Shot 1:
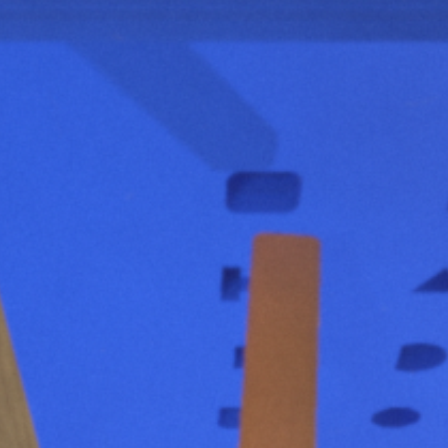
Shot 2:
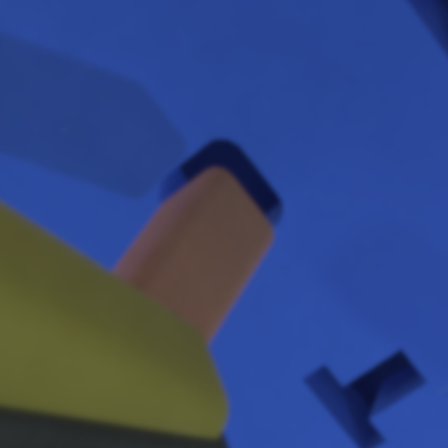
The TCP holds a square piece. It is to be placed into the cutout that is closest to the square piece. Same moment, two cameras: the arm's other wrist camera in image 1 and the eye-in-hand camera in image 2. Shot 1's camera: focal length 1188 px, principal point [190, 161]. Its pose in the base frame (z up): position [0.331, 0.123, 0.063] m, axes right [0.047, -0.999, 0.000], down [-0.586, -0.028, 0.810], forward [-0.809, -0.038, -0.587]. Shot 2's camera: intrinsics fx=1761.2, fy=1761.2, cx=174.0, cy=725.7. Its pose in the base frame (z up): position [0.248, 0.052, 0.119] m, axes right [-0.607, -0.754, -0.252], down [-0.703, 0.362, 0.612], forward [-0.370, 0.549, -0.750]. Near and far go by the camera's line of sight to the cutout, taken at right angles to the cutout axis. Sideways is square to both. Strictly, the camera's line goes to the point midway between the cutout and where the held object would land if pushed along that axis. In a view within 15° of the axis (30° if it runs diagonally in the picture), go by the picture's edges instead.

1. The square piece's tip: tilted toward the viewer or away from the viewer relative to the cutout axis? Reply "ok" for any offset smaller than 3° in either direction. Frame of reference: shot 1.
ok
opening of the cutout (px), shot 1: [263, 192]
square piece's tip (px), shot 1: [285, 251]
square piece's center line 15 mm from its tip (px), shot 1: [279, 380]
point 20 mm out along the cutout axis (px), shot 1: [270, 358]
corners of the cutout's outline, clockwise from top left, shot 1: [226, 171], [303, 171], [298, 213], [224, 213]
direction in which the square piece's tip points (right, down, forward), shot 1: [0.09, -0.80, 0.59]
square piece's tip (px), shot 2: [216, 224]
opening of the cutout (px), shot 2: [220, 201]
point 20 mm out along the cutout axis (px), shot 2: [153, 312]
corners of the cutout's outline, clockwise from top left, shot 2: [148, 189], [226, 128], [293, 213], [214, 271]
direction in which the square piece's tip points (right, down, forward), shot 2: [0.32, -0.64, 0.70]
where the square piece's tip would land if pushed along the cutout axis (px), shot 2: [239, 185]
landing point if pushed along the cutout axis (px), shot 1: [282, 192]
